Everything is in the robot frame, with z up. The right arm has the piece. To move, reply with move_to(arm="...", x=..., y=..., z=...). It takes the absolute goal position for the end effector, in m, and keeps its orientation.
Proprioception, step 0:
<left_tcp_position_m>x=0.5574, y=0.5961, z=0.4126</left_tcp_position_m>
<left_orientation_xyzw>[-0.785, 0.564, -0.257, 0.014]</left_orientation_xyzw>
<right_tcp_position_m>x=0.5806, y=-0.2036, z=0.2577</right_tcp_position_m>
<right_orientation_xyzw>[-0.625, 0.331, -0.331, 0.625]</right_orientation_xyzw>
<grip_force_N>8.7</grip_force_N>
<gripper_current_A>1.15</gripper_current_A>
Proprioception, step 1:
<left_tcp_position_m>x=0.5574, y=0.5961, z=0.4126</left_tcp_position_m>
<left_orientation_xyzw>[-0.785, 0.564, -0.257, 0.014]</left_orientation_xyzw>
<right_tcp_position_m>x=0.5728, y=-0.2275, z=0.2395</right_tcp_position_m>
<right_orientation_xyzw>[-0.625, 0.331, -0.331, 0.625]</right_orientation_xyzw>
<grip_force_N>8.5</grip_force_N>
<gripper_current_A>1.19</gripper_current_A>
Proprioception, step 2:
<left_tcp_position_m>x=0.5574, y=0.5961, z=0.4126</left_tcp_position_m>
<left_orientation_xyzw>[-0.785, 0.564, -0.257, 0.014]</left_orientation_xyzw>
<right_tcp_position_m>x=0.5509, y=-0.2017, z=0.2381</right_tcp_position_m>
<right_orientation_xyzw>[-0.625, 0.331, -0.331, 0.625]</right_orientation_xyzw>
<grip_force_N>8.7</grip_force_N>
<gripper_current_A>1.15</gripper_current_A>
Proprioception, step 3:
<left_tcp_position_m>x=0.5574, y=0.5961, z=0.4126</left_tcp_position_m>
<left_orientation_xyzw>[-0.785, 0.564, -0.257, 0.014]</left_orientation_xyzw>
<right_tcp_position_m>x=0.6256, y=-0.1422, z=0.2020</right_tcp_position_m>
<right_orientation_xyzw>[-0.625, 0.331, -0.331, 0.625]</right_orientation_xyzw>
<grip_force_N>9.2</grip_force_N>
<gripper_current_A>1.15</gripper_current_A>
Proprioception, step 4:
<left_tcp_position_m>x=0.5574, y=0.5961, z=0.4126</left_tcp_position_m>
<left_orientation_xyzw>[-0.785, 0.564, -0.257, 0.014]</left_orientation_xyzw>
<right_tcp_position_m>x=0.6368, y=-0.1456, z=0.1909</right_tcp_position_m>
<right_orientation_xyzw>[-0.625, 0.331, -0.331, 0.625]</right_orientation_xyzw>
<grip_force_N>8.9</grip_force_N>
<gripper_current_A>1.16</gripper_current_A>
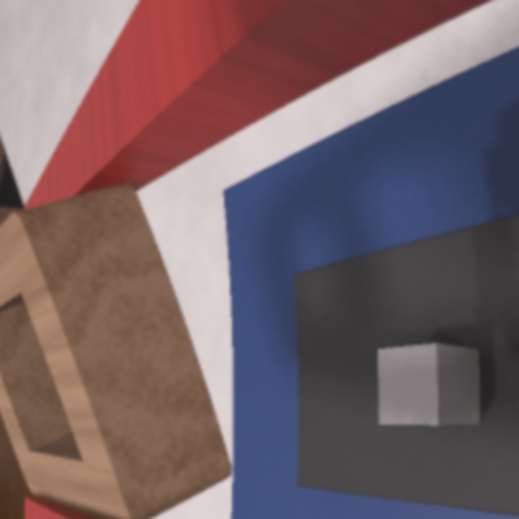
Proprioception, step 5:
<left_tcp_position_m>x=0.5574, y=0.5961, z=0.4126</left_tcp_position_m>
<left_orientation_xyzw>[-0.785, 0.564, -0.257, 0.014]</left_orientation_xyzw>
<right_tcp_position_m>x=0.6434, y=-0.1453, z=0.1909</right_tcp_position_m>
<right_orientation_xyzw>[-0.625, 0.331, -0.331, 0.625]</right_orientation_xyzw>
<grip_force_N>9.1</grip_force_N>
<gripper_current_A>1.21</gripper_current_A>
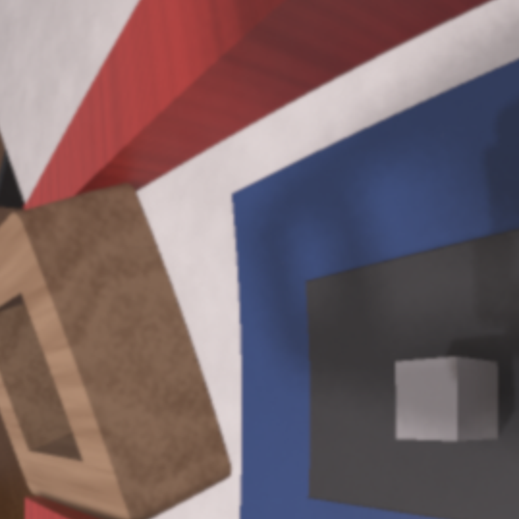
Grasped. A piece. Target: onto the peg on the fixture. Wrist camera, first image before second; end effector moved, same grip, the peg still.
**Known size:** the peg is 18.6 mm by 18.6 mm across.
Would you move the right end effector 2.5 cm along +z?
move_to(arm="right", x=0.6434, y=-0.1453, z=0.2159)
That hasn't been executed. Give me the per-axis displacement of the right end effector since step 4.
x=0.0066, y=0.0003, z=0.0000
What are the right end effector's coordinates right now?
x=0.6434, y=-0.1453, z=0.1909
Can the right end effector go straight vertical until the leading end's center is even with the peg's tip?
move_to(arm="right", x=0.6434, y=-0.1453, z=0.1074)
